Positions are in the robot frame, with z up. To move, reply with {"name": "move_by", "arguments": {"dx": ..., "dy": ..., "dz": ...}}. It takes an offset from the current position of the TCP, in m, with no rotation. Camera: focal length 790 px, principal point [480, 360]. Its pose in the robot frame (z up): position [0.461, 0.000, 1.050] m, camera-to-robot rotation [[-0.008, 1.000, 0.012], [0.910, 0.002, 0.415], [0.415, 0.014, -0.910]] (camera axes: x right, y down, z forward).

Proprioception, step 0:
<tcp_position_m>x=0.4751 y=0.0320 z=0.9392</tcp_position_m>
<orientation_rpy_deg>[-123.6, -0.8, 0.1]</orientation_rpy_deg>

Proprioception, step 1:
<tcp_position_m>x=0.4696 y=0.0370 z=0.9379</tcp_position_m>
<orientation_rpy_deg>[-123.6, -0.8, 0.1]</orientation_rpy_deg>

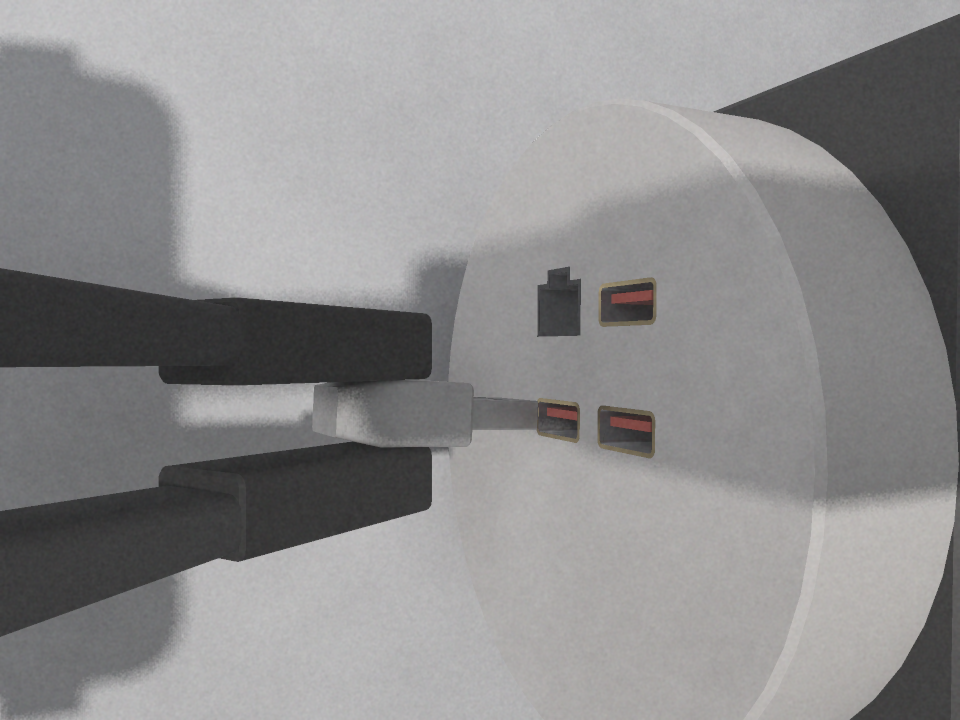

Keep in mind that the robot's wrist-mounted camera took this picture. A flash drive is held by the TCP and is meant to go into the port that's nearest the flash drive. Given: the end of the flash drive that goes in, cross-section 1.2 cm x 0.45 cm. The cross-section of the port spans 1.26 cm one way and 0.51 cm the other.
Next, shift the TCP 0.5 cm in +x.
{"name": "move_by", "arguments": {"dx": 0.0050, "dy": 0.0000, "dz": 0.0000}}
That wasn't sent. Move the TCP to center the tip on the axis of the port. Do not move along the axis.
{"name": "move_by", "arguments": {"dx": 0.0012, "dy": 0.0000, "dz": 0.0005}}
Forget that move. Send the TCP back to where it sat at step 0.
{"name": "move_by", "arguments": {"dx": 0.0055, "dy": -0.0050, "dz": 0.0013}}
